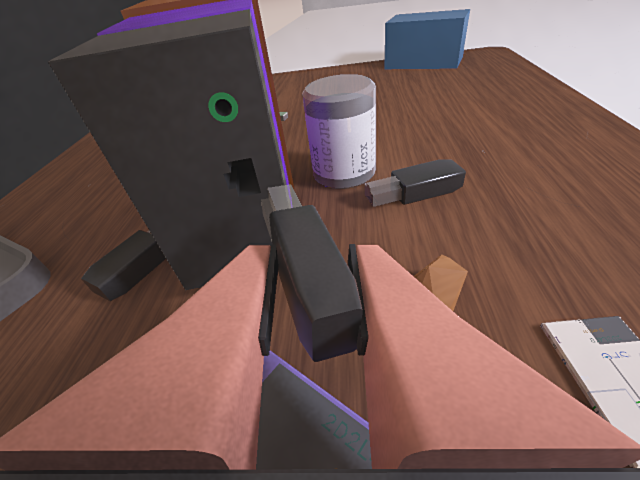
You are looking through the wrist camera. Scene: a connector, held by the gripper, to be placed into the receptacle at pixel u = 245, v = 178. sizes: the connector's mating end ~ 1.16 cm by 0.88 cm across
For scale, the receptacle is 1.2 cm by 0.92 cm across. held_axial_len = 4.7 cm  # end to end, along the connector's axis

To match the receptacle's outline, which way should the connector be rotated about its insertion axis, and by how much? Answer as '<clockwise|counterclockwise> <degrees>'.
counterclockwise 7

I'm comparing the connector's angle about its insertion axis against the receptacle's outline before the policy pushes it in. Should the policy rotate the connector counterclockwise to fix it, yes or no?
Yes.

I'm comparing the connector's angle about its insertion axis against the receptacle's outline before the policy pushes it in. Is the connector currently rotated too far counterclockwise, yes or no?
No.

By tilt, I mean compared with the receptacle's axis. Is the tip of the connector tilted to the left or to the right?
The tip is tilted to the left.

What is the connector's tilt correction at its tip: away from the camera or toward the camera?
The tip needs 2° toward the camera.

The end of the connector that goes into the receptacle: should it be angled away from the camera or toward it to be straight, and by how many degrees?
Toward the camera, 2°

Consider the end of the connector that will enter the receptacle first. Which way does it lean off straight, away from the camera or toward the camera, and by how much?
Away from the camera, 2°

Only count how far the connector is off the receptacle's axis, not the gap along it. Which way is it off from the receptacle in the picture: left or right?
Right

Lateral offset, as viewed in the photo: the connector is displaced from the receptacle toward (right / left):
Right

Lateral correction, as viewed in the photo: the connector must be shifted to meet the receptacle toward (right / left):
Left

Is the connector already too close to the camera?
No
